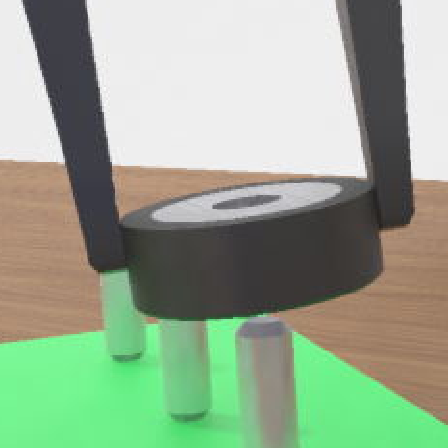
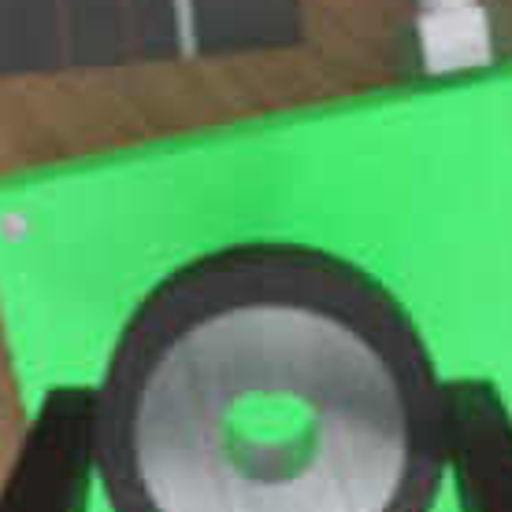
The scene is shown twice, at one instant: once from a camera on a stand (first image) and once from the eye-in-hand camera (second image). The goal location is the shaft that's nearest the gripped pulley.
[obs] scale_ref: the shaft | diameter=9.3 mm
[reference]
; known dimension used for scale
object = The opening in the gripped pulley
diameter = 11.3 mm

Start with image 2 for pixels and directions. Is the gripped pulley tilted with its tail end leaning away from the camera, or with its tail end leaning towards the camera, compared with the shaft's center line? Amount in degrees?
towards, 1.2 degrees

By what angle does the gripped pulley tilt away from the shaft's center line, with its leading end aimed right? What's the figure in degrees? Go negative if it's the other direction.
-4.5

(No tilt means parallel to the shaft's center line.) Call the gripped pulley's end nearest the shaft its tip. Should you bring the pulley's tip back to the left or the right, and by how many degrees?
The right, 4.5°

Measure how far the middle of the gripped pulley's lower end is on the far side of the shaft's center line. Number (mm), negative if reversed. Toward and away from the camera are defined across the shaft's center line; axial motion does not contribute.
2.9

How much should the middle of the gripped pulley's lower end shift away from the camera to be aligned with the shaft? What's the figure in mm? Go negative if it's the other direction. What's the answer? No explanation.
-2.9
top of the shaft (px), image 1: [262, 319]
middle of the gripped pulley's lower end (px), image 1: [259, 288]
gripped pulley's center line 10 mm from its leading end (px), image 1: [250, 227]
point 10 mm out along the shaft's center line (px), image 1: [258, 257]
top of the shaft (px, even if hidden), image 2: [271, 366]
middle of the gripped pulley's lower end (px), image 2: [269, 400]
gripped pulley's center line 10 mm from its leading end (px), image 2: [270, 425]
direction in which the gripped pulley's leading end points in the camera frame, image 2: [0.04, -0.14, 0.99]
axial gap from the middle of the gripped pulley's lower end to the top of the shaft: 4.4 mm
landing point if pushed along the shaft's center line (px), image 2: [272, 389]
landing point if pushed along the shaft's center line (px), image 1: [260, 315]

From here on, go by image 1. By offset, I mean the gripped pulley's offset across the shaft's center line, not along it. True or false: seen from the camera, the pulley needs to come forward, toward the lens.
True

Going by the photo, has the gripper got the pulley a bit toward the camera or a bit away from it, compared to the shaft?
A bit away from the camera, 3.0 mm.
